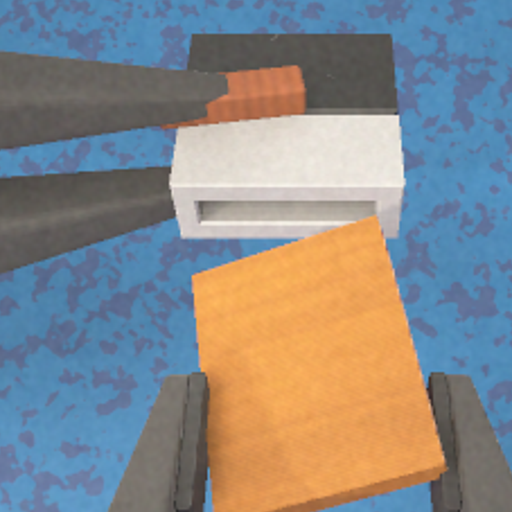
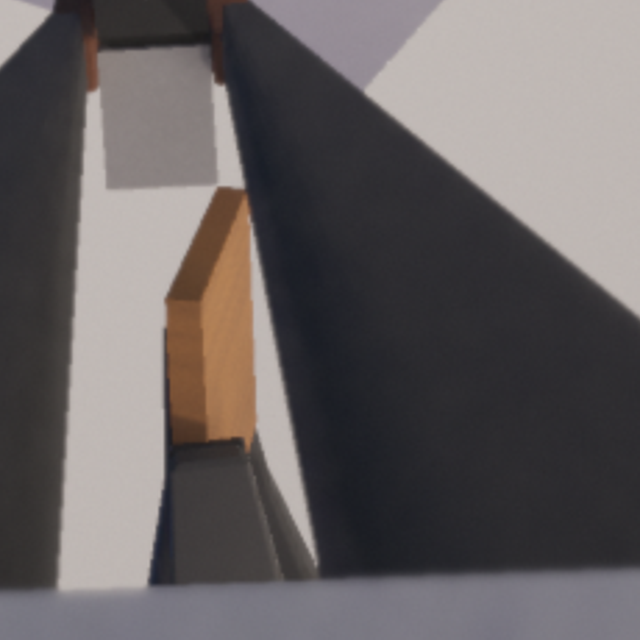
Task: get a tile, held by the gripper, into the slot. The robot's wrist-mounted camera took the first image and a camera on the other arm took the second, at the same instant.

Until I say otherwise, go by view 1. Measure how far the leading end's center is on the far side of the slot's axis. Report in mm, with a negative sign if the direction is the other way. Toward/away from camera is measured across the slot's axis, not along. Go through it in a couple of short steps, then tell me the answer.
View 1: leading end at [287, 253], slot at [288, 213]
View 2: leading end at [209, 238], slot at [159, 142]
Let g be the gap along the axis, d the offset away from view 1's camera, and s the offset to the right in view 1
s ≈ 0.0 mm
In view 1 it looks 6.3 mm out along the axis: 0.74 g + 0.67 d = 6.3
In view 2 it looks 6.1 mm across the axis (right is positive): -1.0 d - 0.05 s = 6.1
Solving: g = 14.0 mm, d = -6.1 mm
Final answer: -6.1

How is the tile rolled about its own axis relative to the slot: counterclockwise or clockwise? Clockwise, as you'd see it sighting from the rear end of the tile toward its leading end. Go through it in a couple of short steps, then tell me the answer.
Across its leading end, its midline runs from [198, 282] to [379, 223]
Matched to the slot, that would run from [190, 266] to [382, 241]
So it's rolled about 17° counterclockwise
Final answer: counterclockwise

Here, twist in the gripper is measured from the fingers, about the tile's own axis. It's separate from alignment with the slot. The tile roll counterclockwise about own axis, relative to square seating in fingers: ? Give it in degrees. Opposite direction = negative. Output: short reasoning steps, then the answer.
Across its leading end, its midline runs from [198, 282] to [379, 223]
Square in the fingers, that would run from [190, 266] to [382, 241]
So it's rolled about 17° counterclockwise
Final answer: 17
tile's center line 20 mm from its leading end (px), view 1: [306, 361]
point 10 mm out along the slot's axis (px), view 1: [287, 258]
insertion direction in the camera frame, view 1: [0.00, -0.83, 0.55]
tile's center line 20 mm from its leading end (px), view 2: [215, 363]
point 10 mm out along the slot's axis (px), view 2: [164, 212]
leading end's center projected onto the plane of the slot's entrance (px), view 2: [203, 139]
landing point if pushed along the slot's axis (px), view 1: [289, 188]

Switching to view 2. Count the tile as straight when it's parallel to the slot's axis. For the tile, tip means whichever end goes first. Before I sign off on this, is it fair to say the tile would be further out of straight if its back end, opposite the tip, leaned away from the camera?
Yes

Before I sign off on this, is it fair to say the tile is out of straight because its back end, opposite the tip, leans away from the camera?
Yes

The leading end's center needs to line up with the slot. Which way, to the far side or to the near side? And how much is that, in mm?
0.4 mm to the near side

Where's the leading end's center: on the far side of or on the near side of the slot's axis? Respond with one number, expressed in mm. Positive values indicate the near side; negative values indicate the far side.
-0.4
